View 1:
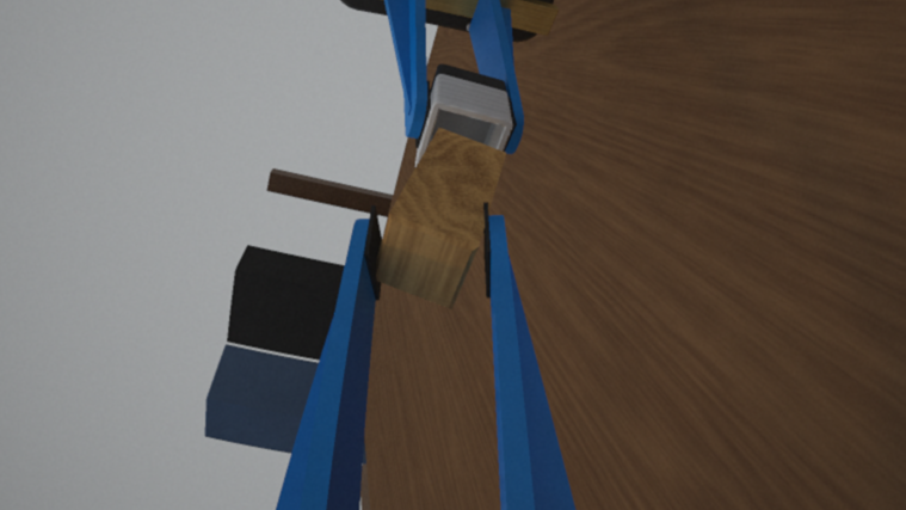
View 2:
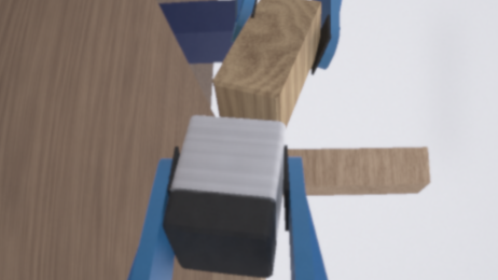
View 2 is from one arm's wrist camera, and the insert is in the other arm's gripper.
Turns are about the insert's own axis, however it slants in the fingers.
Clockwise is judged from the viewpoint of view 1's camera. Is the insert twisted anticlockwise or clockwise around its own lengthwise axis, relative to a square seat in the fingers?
Clockwise
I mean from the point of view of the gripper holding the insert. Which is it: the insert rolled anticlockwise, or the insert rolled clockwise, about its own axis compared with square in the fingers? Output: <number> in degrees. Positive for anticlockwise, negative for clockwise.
-19
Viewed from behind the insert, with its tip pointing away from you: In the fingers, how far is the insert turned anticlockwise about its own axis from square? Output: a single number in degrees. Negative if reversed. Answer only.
-19
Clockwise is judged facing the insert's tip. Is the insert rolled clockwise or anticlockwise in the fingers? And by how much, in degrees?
Anticlockwise, 19 deg
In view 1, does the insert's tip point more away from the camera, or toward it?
Away
